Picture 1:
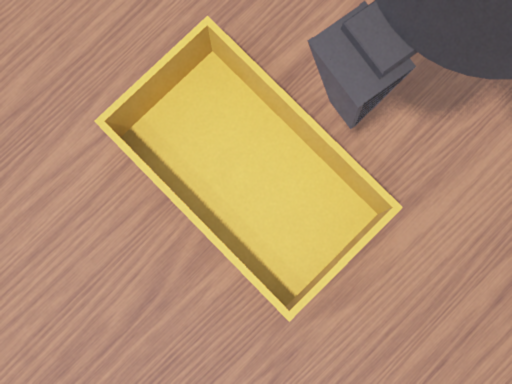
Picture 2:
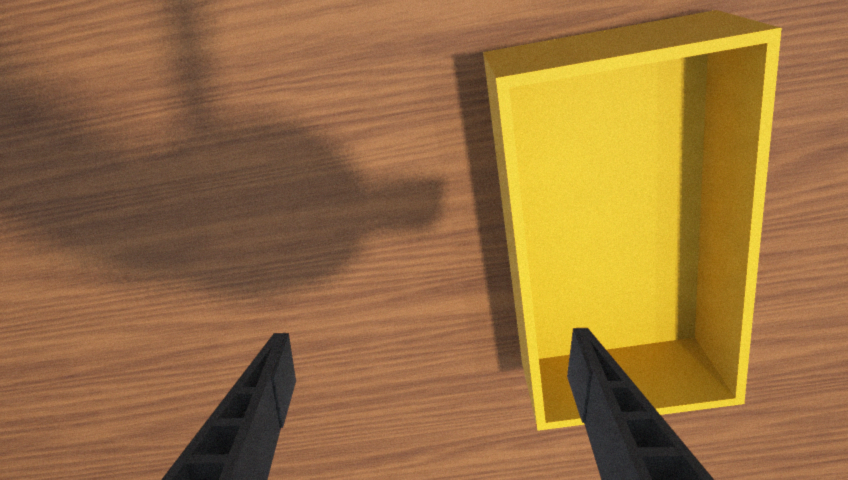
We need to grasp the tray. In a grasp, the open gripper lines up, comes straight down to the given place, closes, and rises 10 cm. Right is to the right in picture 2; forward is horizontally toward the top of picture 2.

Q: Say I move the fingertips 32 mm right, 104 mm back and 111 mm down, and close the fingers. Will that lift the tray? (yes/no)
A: no

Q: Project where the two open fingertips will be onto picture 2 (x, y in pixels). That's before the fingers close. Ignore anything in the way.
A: [419, 379] and [562, 377]

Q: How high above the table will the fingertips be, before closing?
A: 13 mm

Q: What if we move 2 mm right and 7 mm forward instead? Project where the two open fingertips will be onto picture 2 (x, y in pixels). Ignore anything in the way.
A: [299, 334] and [582, 329]

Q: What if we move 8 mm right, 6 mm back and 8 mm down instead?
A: [327, 355] and [587, 350]

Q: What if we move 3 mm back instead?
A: [293, 366] and [568, 361]

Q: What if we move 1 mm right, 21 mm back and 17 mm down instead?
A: [312, 378] and [551, 374]

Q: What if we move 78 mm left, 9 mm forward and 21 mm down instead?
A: [31, 284] and [284, 280]

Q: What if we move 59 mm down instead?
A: [325, 250] and [533, 246]
